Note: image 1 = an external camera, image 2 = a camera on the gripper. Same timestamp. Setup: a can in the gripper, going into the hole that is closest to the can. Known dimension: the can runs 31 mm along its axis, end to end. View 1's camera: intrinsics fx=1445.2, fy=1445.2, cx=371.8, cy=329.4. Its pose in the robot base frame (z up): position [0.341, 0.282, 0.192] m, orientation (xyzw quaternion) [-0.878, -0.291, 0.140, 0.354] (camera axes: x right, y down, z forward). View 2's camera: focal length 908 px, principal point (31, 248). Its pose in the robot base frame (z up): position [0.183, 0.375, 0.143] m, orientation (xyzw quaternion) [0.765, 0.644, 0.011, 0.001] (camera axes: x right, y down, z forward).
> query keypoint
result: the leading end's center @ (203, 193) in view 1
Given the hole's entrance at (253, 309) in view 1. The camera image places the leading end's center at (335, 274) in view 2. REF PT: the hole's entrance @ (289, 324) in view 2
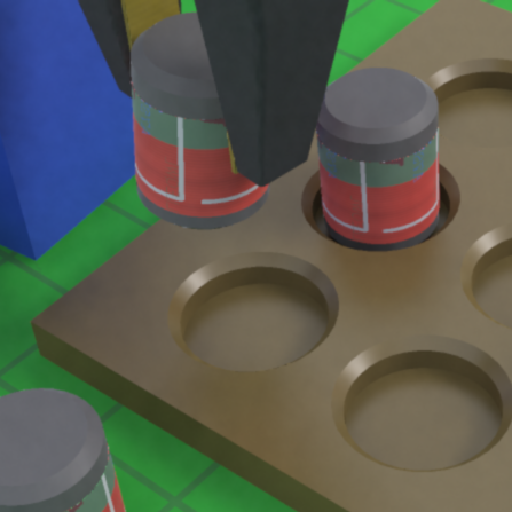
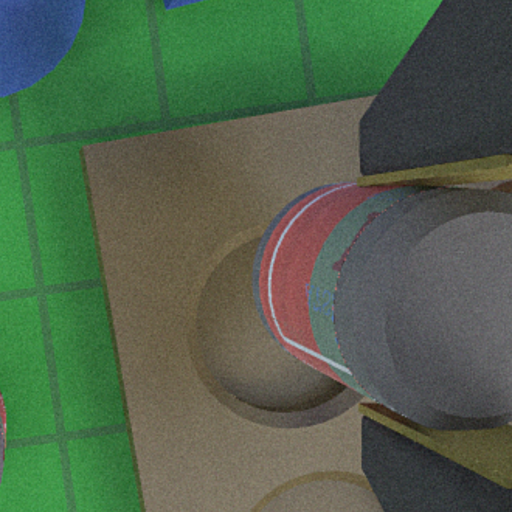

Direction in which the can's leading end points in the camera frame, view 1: [-0.08, 0.70, 0.71]
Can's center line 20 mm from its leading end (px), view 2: (422, 298)
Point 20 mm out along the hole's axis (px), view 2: (336, 340)
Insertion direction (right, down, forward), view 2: [-0.02, -0.02, 1.00]
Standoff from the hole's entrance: 23.0 mm
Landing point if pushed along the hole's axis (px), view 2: (281, 267)
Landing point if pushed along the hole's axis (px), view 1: (219, 290)
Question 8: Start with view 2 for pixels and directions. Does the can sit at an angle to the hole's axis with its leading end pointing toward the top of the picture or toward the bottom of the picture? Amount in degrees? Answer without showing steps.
3° up
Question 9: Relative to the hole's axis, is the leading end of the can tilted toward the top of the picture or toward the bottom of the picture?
Up
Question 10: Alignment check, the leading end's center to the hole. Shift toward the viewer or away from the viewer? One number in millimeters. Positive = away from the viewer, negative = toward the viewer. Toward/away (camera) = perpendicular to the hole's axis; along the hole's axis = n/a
3.2
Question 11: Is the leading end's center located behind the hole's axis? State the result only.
No
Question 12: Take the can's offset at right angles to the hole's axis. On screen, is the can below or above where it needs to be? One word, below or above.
above
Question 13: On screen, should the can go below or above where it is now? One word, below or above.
below
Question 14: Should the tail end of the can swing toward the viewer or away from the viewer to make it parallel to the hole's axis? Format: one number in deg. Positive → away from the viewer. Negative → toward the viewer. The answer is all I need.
-6
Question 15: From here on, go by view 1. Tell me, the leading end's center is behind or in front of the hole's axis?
Behind
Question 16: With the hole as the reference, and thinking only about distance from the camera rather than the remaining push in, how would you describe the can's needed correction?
Closer to the camera
